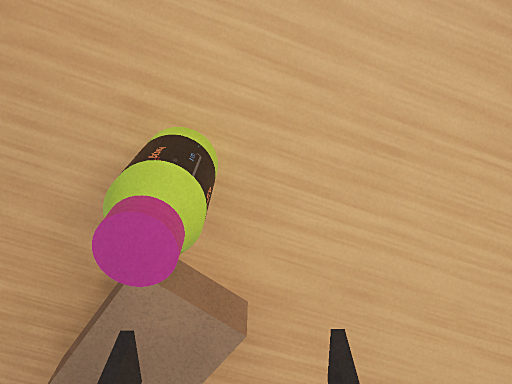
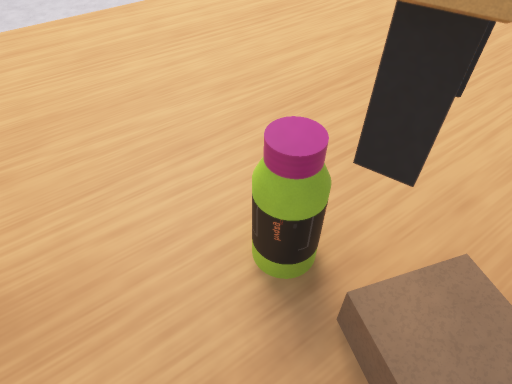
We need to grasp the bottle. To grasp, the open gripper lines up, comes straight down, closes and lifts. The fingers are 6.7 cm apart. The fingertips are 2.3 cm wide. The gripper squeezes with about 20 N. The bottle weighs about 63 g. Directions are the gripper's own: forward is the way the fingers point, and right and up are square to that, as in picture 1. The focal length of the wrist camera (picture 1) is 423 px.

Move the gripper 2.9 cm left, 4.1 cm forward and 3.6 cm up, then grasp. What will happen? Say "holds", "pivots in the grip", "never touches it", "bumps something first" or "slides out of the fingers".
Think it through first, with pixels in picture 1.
Open fingertips: (82, 213) and (245, 211)
Their height above the table: 5.0 cm
Way in: clear.
The fingers overlap it by 3.8 cm from their tips.
Width at the pads: 3.7 cm
Once gripped, the pads press on it head-on.
Weight: about 63 g
Center of mass: (165, 193), 0.4 cm horizontally from the middle of where it's gripped
The pads can hold that.
Answer: holds

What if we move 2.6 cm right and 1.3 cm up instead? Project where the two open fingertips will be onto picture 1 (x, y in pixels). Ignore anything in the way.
(211, 323) and (408, 322)

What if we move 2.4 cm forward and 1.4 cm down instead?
(157, 338) and (317, 336)

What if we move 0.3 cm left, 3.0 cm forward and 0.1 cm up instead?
(150, 299) and (310, 298)

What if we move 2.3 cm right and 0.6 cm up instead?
(203, 339) and (397, 338)

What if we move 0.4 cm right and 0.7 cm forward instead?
(154, 340) and (336, 339)
